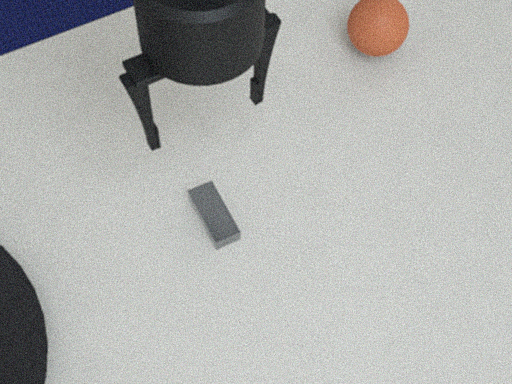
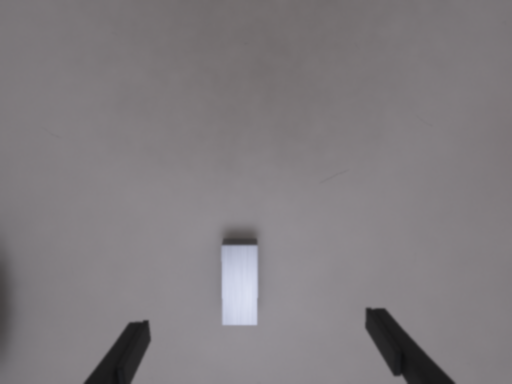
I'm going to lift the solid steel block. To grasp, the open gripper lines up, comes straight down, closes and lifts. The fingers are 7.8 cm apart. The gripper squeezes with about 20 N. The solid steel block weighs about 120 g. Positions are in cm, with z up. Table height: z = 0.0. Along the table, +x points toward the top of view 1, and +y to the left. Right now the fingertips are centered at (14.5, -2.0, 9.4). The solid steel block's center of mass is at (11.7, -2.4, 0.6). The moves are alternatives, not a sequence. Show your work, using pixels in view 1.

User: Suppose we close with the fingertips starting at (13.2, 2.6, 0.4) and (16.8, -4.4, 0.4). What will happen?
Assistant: Open fingertips: (153, 198) and (238, 164)
Their height above the table: 0.4 cm
Way in: clear.
Between the pads: nothing. They close 0.6 cm to the side of it.
Answer: The fingers miss it, and close on air.

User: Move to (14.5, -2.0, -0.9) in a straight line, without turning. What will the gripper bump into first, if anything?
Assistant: Path of the gripper's tip: (206, 122) to (210, 194)
Height above the table: 9.4 cm to -0.9 cm
After 9.6 cm, a finger hits the table at (254, 173).
Answer: The table

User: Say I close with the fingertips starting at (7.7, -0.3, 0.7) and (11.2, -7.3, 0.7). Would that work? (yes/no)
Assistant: Open fingertips: (185, 258) and (273, 220)
Their height above the table: 0.7 cm
Way in: clear.
The fingers overlap it by 0.6 cm from their tips.
Width at the pads: 2.2 cm
Once gripped, the pads press on it head-on.
Weight: about 120 g
Center of mass: (213, 214), 2.6 cm horizontally from the middle of where it's gripped
The pads can hold that.
Answer: yes

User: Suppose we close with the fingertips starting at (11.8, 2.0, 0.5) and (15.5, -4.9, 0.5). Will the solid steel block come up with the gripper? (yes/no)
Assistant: Open fingertips: (160, 213) and (244, 175)
Their height above the table: 0.5 cm
Way in: clear.
The fingers overlap it by 0.7 cm from their tips.
Width at the pads: 2.2 cm
Once gripped, the pads press on it head-on.
Weight: about 120 g
Center of mass: (213, 214), 2.2 cm horizontally from the middle of where it's gripped
The pads can hold that.
Answer: yes

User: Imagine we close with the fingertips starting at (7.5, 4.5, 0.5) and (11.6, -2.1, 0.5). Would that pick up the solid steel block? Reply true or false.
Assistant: Open fingertips: (124, 260) and (210, 216)
Their height above the table: 0.5 cm
Way in: a finger hits the solid steel block at (214, 214).
Answer: false
